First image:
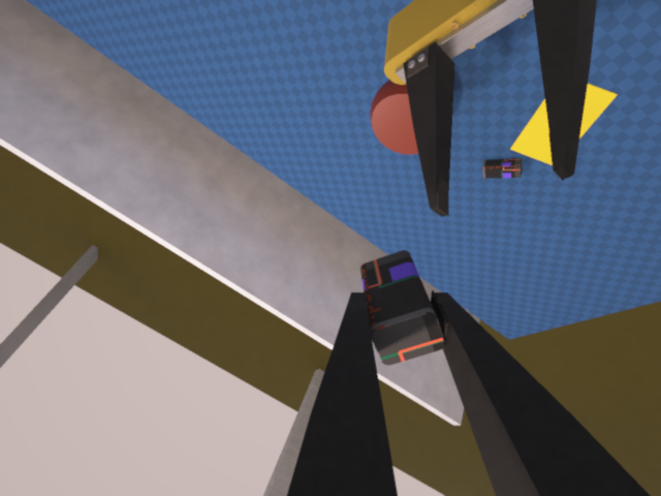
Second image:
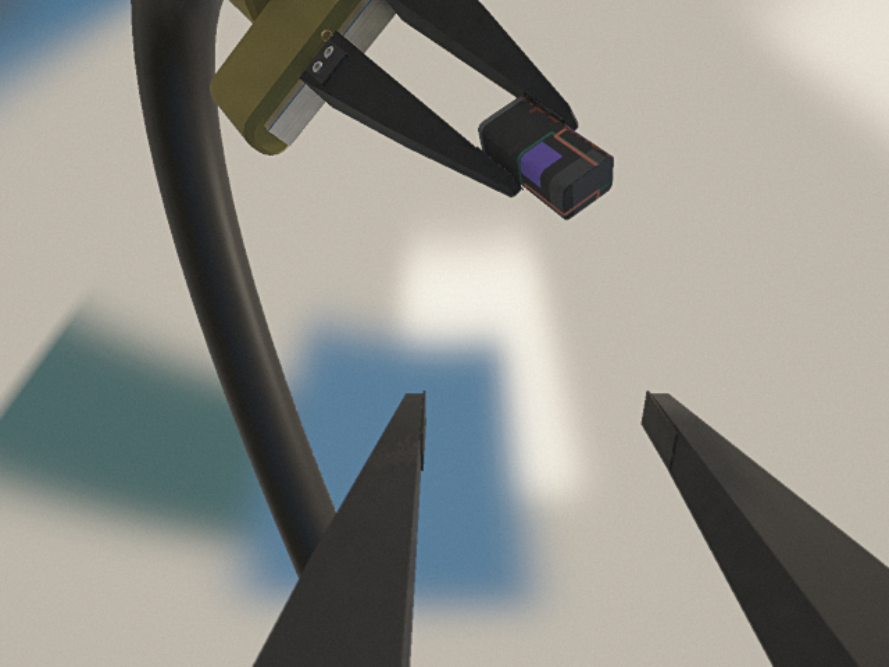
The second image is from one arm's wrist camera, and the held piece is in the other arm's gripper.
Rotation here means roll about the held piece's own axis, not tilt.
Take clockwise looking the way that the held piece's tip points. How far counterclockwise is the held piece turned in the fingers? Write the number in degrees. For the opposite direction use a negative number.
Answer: 21
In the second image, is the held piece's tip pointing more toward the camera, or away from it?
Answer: toward
